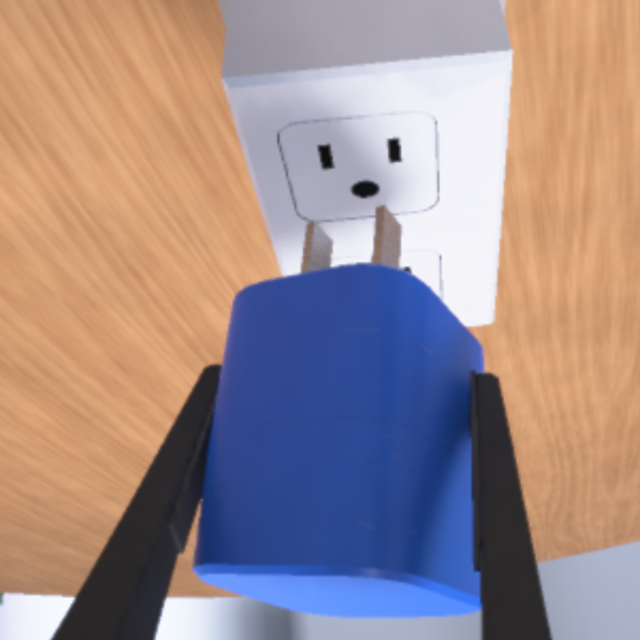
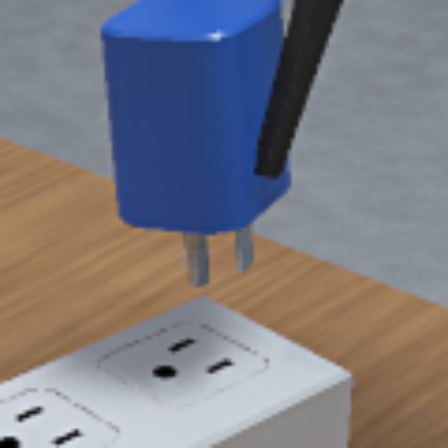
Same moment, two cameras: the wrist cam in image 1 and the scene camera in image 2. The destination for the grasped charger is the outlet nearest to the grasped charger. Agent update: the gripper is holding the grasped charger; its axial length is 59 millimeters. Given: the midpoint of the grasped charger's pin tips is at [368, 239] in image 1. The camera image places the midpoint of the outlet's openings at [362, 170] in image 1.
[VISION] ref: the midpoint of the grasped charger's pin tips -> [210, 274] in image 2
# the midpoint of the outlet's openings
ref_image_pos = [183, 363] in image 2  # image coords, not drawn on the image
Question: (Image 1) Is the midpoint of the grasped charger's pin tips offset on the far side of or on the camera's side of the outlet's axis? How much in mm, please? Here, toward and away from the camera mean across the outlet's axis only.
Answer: 7 mm to the camera's side
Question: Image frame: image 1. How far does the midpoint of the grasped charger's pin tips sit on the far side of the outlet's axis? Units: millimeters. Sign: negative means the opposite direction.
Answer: -7
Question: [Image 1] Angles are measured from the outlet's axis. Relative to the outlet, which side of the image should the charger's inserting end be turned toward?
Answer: Left
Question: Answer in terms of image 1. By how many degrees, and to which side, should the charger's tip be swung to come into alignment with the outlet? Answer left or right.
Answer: 8 degrees, left
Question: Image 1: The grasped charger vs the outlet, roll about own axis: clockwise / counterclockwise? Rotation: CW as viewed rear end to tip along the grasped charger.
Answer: counterclockwise
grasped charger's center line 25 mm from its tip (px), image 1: [358, 375]
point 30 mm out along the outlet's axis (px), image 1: [374, 310]
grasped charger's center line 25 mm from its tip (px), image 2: [202, 167]
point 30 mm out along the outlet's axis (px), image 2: [185, 244]
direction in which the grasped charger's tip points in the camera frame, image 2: [0.06, 0.88, 0.47]
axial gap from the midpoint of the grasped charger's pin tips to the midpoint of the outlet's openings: 20 mm
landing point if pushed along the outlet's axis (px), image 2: [208, 353]
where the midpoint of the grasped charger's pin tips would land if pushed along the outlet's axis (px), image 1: [361, 146]
